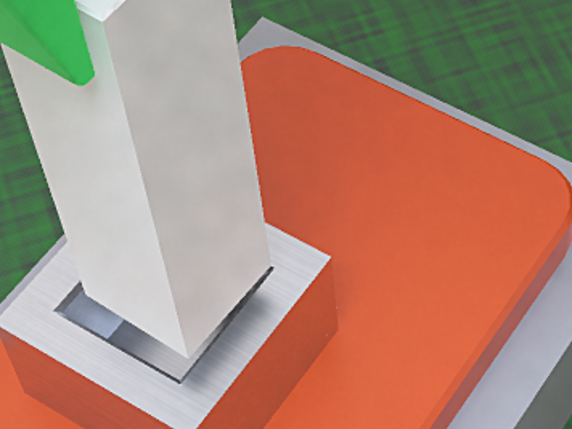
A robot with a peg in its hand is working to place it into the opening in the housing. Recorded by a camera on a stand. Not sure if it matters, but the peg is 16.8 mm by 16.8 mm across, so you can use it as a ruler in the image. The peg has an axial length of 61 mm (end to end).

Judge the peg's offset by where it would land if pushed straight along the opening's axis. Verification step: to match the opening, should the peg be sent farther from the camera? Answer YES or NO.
YES
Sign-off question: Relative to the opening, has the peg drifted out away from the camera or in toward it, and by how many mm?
In toward the camera, 2.2 mm
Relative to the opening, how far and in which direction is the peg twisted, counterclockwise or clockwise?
It's twisted 2° clockwise.
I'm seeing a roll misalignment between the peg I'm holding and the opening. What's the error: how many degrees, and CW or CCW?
2° CW
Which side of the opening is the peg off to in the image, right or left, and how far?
Right, 2.1 mm
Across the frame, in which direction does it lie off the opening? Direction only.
right
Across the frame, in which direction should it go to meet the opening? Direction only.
left
